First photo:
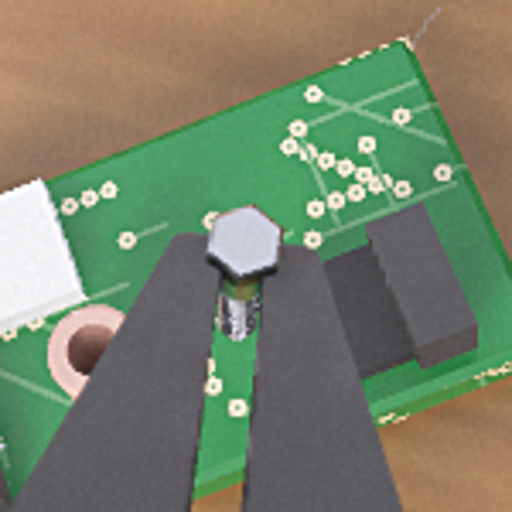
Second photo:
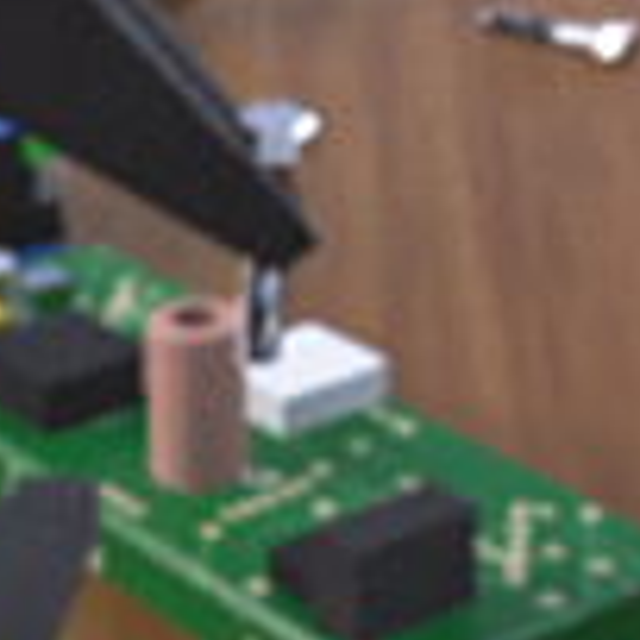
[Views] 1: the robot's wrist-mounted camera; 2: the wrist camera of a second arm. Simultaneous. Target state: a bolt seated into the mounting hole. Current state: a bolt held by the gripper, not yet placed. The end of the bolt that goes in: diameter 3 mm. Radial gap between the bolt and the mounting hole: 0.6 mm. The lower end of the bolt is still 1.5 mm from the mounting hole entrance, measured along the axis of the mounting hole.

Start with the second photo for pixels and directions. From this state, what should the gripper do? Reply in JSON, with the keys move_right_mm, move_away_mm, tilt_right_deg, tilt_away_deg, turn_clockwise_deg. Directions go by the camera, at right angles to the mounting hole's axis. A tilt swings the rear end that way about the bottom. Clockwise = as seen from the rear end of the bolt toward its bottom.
{"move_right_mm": -4.5, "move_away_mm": 10.3, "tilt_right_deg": -4, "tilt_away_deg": 8, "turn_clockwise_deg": 0}
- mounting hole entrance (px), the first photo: [93, 349]
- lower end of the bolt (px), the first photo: [237, 321]
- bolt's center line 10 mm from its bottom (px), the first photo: [241, 280]
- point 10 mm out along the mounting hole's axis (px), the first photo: [65, 315]
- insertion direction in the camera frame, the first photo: [0.17, 0.35, 0.92]
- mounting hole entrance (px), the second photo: [195, 317]
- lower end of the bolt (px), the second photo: [260, 356]
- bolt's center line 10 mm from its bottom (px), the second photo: [268, 232]
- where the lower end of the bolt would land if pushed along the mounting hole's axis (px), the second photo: [260, 376]
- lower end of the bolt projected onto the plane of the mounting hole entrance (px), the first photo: [239, 326]
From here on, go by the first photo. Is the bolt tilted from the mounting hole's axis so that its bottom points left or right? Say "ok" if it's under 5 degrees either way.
left
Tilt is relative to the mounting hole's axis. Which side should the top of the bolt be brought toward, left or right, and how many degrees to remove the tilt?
Left, 9°
